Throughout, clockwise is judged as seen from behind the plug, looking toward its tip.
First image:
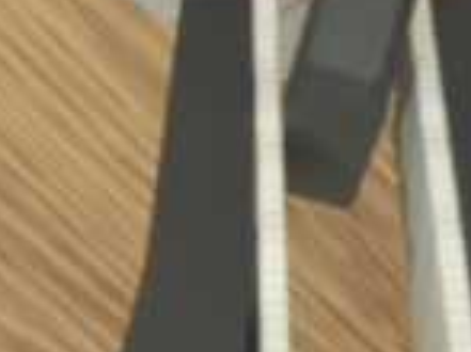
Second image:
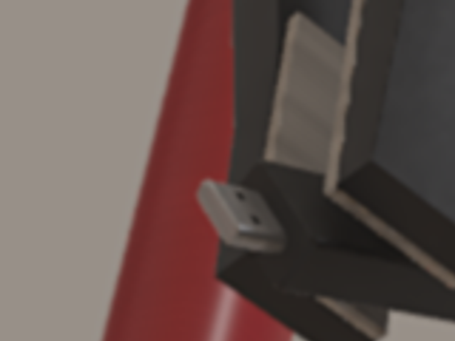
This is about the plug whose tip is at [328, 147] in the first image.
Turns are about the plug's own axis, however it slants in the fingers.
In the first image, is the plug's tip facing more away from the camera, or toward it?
away
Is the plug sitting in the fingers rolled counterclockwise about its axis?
no
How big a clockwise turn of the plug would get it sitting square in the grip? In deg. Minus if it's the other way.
-17
